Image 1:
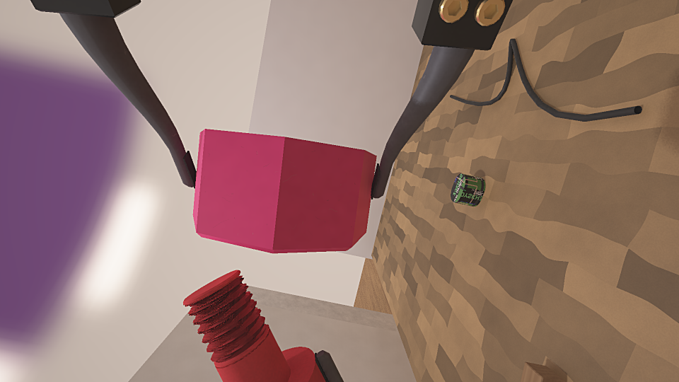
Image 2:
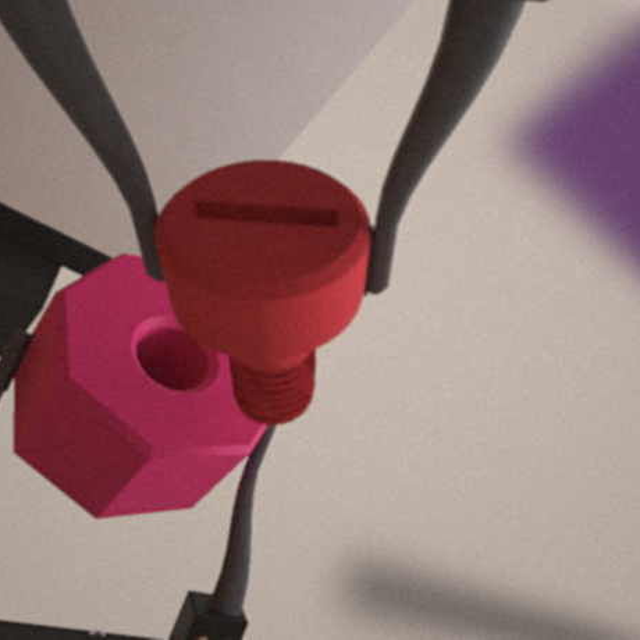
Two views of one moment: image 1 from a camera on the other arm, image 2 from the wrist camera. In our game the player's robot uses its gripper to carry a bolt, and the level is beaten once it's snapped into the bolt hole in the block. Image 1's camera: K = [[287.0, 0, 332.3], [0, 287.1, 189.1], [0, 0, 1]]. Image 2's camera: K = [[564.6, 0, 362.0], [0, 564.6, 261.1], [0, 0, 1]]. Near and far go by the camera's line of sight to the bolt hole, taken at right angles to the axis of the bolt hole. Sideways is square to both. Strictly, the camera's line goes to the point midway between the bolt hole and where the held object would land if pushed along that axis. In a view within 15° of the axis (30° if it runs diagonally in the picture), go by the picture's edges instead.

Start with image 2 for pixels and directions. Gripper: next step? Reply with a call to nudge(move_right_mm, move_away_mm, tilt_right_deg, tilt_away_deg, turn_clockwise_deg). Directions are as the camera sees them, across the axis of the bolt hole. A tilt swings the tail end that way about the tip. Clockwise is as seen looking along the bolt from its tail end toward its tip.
nudge(-25.1, 5.0, 27, 21, 0)
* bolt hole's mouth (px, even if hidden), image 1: x=284, y=230
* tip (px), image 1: x=211, y=284
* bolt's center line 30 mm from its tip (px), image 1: x=252, y=364
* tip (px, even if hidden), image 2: x=274, y=391
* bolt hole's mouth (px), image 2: x=177, y=353
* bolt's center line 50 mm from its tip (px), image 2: x=266, y=240
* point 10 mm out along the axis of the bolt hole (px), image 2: x=195, y=330
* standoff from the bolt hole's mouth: 16.9 mm
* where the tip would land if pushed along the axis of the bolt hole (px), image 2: x=239, y=426
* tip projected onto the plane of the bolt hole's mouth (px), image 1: x=216, y=234
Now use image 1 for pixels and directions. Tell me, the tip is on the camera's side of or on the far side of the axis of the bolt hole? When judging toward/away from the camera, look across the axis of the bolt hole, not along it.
camera's side
